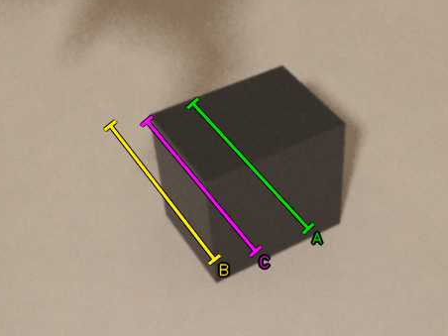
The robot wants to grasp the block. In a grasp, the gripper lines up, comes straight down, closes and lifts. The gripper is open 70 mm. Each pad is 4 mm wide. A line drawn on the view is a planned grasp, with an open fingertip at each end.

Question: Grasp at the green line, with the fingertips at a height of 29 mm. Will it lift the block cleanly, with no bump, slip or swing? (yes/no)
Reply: yes
